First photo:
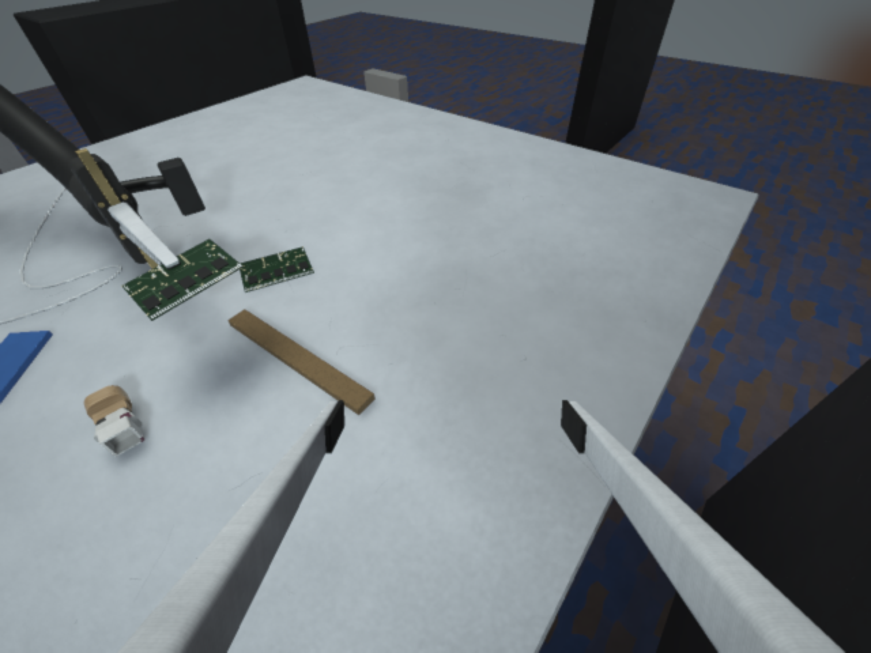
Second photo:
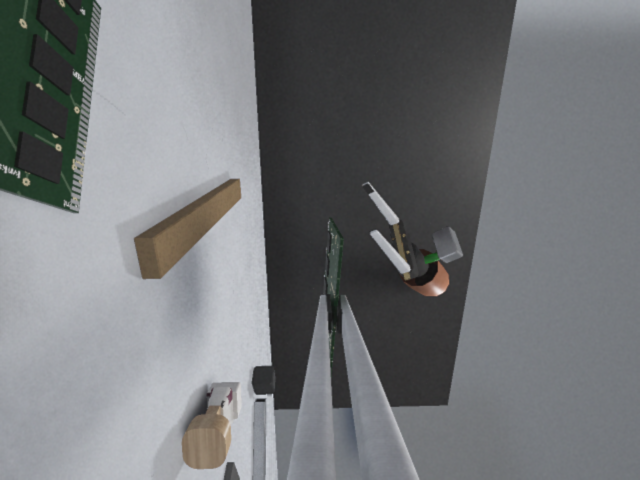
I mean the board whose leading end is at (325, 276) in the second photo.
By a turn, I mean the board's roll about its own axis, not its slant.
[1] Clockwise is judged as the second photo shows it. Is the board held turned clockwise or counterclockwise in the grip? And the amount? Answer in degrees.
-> 4° clockwise
